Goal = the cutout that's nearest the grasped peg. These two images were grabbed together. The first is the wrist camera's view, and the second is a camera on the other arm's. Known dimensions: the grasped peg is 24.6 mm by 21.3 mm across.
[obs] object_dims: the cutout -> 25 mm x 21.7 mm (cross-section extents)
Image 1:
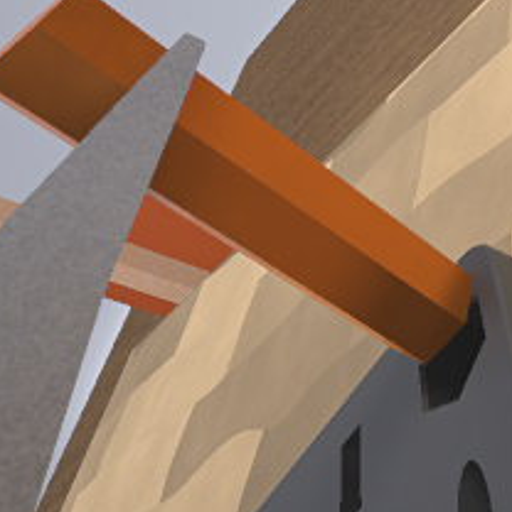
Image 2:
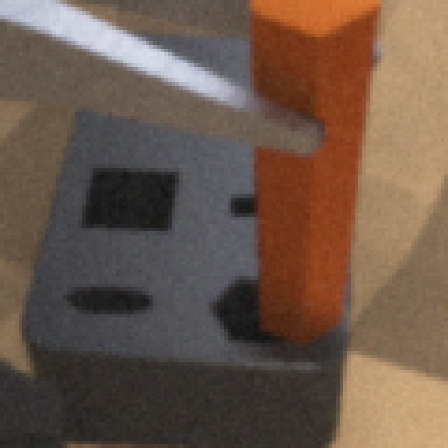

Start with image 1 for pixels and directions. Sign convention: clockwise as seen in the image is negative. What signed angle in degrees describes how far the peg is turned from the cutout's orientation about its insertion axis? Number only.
-22
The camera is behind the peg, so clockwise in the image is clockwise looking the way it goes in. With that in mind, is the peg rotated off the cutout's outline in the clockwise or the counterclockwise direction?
It's rotated off in the clockwise direction.
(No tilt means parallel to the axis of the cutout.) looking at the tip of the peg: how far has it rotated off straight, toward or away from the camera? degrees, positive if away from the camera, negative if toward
+8°
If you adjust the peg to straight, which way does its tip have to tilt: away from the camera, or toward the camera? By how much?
Toward the camera, 8 degrees
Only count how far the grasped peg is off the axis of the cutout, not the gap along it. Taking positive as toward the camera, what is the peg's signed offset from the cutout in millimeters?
-9 mm
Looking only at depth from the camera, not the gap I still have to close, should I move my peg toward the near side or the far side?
Toward the near side.
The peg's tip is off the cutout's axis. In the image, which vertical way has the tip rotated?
Down
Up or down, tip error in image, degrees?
Down 10°
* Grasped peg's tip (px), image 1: [436, 314]
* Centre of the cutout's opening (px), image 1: [450, 352]
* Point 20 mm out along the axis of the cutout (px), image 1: [375, 324]
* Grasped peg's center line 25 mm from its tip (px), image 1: [360, 262]
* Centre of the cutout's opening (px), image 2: [258, 309]
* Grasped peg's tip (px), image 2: [299, 305]
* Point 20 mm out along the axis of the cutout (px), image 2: [259, 255]
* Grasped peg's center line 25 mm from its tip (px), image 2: [301, 252]
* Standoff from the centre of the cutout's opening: 3 mm
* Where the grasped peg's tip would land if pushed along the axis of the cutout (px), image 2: [298, 312]
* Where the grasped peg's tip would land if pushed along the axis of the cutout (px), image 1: [446, 318]
